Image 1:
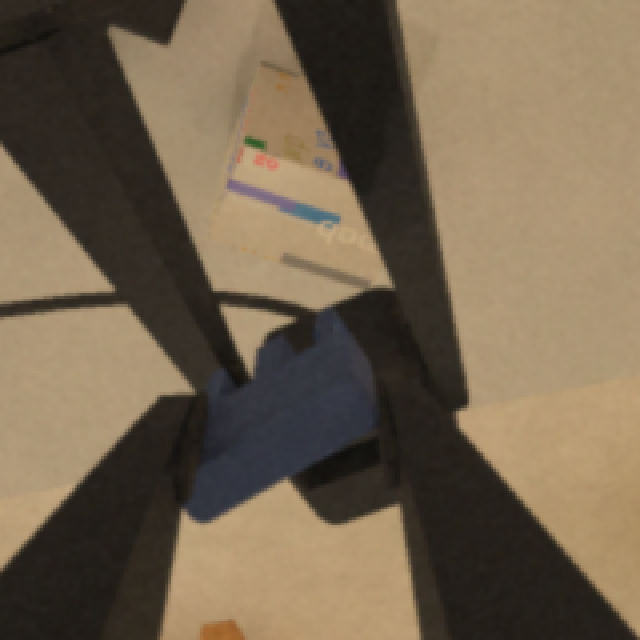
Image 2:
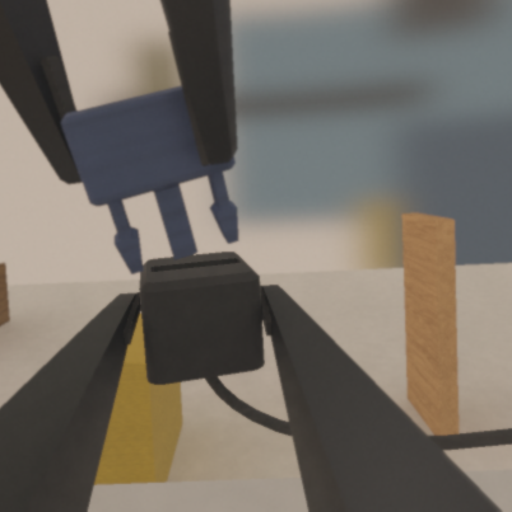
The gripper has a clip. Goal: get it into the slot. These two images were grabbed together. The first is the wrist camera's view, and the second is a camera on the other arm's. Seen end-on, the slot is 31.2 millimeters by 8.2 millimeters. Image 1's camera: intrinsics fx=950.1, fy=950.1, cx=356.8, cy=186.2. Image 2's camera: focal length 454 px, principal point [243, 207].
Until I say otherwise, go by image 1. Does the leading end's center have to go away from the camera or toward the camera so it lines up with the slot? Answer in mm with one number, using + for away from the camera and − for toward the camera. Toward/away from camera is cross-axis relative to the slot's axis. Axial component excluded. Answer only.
40.7
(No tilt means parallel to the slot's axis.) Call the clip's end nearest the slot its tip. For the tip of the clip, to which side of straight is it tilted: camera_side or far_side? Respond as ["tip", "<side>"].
["tip", "far_side"]
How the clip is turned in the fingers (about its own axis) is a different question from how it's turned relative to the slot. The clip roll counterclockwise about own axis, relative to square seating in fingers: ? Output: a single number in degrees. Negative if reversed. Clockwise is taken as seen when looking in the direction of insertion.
28
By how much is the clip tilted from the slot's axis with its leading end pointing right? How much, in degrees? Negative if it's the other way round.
-3
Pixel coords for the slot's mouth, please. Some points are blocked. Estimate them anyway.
[357, 458]
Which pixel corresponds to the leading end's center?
[279, 355]
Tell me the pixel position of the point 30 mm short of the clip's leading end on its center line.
[275, 427]
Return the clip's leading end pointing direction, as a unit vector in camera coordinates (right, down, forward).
[-0.06, -0.22, 0.97]
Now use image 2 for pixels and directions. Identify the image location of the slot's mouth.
[195, 264]
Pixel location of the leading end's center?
[184, 251]
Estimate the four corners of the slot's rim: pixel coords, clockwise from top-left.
[150, 266], [237, 257], [241, 262], [150, 272]
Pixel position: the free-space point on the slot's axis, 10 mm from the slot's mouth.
[193, 236]
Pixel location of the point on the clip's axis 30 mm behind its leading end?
[151, 135]
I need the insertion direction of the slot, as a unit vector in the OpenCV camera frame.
[0.06, 0.99, 0.11]
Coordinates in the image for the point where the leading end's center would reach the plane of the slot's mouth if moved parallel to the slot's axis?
[188, 305]
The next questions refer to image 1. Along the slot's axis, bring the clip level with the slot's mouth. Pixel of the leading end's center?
[285, 311]
